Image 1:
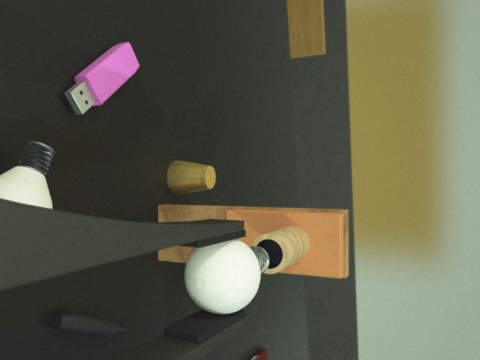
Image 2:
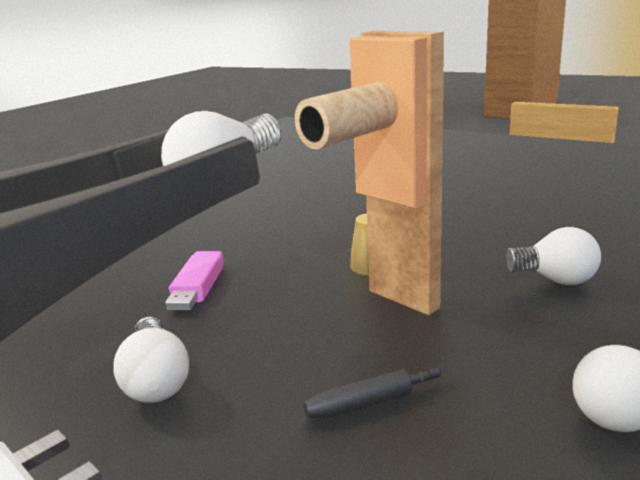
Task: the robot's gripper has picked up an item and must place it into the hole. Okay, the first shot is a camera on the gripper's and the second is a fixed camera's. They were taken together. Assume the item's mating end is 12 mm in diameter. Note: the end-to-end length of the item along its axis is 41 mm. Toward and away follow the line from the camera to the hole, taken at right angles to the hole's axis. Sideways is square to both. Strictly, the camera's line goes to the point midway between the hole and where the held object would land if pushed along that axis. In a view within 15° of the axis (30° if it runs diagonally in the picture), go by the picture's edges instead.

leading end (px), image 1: [257, 259]
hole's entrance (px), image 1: [268, 253]
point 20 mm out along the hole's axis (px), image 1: [251, 261]
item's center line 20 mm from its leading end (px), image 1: [233, 269]
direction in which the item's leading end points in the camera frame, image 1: [0.49, -0.03, 0.87]
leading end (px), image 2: [270, 129]
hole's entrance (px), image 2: [311, 124]
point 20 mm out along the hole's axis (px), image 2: [268, 136]
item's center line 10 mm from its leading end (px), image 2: [248, 138]
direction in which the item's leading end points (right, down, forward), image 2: [0.71, -0.40, 0.58]
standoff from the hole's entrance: 18 mm
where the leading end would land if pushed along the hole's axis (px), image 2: [309, 119]
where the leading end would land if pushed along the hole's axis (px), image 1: [272, 252]
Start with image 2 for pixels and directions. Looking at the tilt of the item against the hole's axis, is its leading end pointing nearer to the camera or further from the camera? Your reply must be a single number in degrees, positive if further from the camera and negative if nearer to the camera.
0
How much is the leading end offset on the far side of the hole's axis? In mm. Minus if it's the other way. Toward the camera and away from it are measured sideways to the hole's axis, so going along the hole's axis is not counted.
0
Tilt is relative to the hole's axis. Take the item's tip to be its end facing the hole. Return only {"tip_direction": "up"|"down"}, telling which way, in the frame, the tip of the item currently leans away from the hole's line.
{"tip_direction": "up"}
